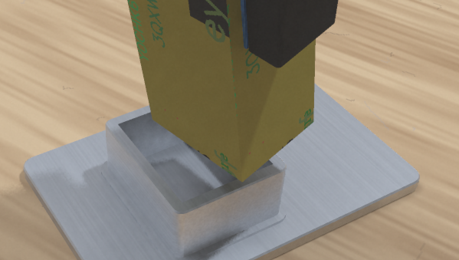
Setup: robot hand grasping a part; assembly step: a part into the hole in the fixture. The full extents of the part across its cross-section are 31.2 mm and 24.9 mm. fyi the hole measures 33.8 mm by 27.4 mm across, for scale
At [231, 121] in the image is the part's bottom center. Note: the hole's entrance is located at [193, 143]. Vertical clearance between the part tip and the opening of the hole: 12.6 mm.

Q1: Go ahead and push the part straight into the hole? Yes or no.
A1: No. Tilt the part's rear end 8° to the right and 6° away from the viewer, pivoting on its bottom. Roll it 12° clockwise, as seen from its rear end. Move the part 9.3 mm to the left and 4.9 mm away from the viewer. Then guide it straight in.
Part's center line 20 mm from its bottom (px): [225, 60]
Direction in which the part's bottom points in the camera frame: [0.15, 0.63, 0.76]
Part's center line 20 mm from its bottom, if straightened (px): [237, 54]
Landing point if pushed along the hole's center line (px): [227, 158]
